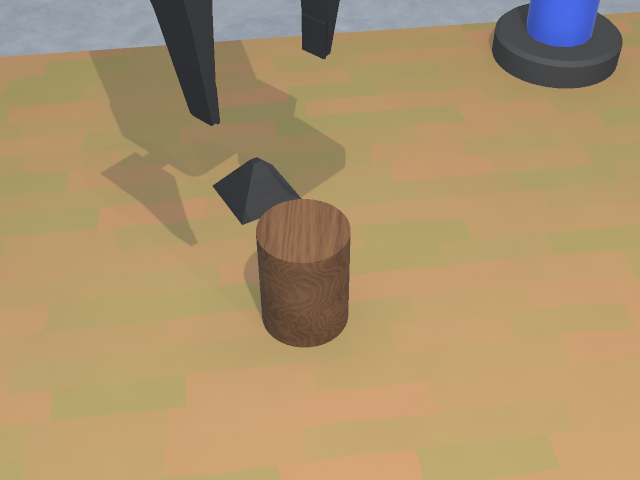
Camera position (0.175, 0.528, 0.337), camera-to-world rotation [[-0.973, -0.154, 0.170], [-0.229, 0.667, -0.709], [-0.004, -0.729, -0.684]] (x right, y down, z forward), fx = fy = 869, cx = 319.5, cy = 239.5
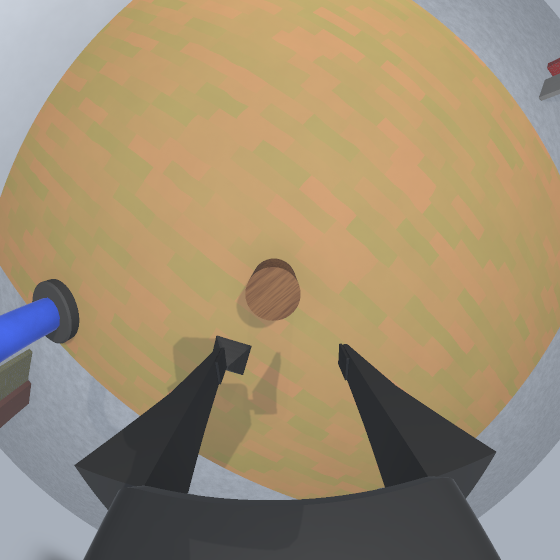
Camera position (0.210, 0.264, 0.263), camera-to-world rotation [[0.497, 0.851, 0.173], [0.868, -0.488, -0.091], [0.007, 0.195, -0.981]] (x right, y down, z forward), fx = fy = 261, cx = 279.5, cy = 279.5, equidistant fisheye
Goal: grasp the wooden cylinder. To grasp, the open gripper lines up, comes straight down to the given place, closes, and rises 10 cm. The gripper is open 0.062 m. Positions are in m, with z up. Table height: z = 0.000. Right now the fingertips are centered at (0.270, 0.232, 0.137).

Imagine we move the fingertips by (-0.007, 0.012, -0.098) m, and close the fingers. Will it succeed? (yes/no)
no
